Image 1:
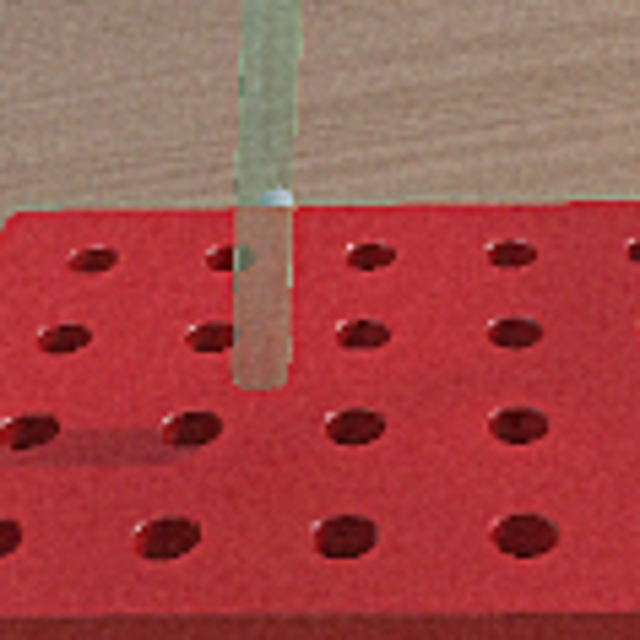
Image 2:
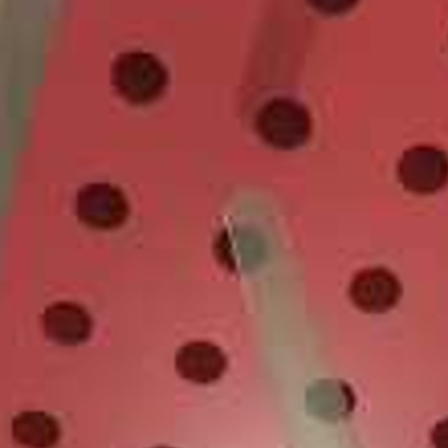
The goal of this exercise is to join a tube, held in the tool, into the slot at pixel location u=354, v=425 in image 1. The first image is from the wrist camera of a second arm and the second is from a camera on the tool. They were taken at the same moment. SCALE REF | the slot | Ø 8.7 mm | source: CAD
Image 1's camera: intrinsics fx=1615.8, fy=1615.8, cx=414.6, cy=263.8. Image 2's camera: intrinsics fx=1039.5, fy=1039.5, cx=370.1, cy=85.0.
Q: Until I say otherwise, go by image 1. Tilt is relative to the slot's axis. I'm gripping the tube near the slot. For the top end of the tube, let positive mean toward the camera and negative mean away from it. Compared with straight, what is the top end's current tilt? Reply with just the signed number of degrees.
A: -18.1
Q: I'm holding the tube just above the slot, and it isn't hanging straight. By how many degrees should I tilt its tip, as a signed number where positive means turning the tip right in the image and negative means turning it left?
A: 6.6°
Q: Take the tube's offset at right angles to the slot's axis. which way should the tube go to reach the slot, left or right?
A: right
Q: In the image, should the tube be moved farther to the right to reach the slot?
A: Yes
